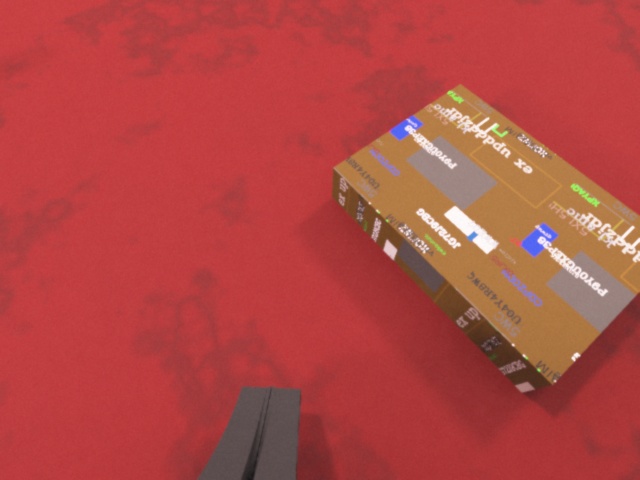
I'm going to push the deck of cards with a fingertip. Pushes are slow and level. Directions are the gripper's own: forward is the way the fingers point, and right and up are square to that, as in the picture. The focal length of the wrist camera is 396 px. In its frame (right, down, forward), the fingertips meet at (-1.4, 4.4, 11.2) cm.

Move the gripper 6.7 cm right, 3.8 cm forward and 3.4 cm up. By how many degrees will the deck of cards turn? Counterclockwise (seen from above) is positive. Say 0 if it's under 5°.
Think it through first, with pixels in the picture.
The push goes from (272, 396) to (485, 243).
In the picture, it goes mostly right.
The center of mass is at (487, 219). Projected to the push's height, it's at (489, 215).
The push's line passes below the center of mass.
Pushing right, below the center of mass, turns it counterclockwise.
Answer: 16
